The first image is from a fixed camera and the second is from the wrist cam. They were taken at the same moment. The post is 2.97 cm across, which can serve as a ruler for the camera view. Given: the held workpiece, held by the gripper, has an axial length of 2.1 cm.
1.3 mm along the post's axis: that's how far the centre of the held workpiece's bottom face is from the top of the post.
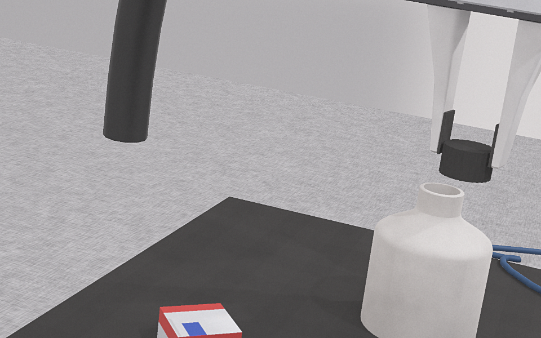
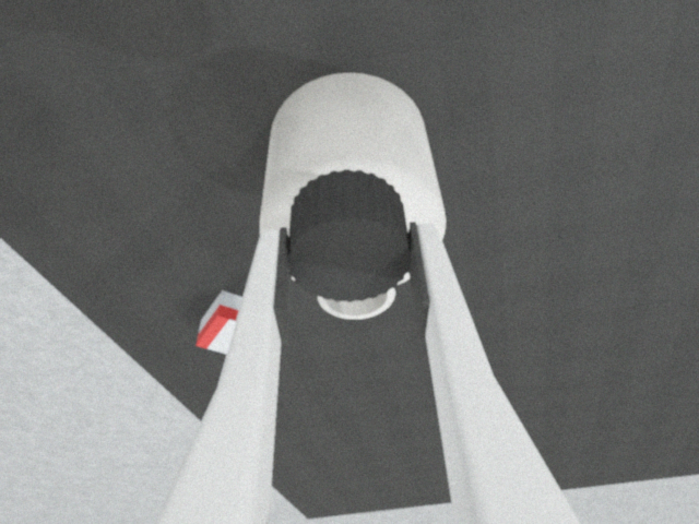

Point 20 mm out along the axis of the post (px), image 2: (358, 341)
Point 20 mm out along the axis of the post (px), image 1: (447, 160)
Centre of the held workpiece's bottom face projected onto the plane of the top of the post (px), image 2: (347, 211)
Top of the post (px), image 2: (356, 297)
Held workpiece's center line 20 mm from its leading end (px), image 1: (469, 147)
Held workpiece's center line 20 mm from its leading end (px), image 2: (349, 261)

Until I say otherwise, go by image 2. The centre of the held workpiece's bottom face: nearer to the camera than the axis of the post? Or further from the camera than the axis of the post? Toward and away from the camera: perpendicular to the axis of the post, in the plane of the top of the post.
Nearer

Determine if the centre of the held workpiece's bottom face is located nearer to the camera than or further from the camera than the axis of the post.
Nearer

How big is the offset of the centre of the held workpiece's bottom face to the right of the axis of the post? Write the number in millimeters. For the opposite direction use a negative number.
-1.6
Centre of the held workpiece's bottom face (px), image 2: (347, 214)
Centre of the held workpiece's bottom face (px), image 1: (464, 174)
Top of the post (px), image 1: (442, 189)
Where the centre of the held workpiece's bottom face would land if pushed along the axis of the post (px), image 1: (464, 176)

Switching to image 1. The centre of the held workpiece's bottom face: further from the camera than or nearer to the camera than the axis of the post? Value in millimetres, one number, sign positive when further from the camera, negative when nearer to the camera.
42.3
